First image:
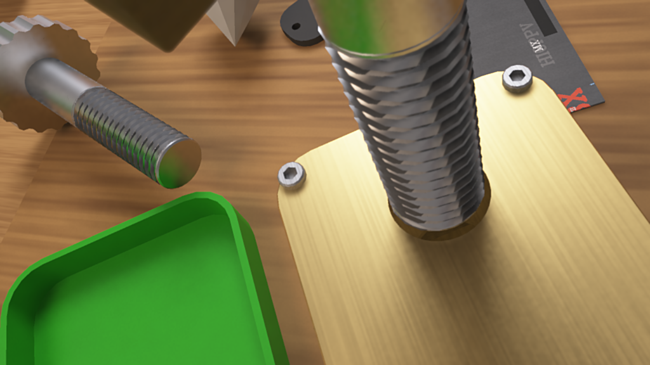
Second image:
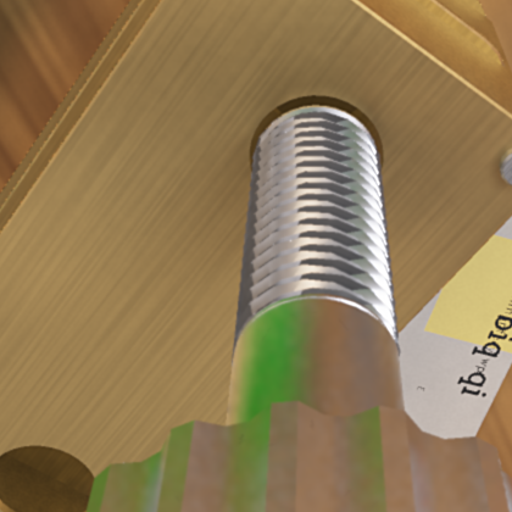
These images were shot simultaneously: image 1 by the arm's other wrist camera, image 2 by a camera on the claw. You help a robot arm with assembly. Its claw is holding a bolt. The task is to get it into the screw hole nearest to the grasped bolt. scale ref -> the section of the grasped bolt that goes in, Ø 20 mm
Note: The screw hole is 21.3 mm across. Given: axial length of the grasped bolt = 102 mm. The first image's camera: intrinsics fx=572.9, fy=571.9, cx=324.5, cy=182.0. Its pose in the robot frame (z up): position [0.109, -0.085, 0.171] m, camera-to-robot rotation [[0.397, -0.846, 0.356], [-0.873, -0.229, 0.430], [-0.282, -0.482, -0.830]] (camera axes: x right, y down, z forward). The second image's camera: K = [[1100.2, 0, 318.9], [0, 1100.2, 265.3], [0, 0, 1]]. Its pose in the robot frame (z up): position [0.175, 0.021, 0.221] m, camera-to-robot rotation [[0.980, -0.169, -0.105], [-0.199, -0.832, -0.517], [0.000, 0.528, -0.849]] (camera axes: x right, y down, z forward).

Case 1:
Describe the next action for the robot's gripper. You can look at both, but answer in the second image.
It's lined up and straight, so guide it straight in.
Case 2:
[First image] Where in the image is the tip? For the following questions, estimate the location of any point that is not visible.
(436,189)
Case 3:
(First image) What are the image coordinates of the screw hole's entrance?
(438,194)
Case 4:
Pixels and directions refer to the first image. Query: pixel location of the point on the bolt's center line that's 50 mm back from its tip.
(392,13)
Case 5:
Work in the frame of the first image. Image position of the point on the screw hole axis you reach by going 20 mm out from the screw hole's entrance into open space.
(424,142)
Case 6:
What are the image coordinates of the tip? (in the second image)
(316,160)
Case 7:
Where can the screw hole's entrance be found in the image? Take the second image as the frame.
(316,157)
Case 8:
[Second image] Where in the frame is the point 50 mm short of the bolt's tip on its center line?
(316,351)
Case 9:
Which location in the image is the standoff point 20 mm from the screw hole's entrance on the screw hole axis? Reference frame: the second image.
(316,220)
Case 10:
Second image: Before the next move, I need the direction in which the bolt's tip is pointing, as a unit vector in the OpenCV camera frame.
[0.00, -0.53, 0.85]
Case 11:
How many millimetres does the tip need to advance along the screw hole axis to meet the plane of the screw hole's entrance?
1.6 mm
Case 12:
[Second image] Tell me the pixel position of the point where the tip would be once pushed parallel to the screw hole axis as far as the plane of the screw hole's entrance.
(316,156)
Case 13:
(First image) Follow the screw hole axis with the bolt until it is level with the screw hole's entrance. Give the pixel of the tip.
(436,193)
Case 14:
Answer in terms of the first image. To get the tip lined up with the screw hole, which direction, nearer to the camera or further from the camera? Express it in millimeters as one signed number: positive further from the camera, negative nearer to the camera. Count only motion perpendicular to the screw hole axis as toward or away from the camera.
-0.3
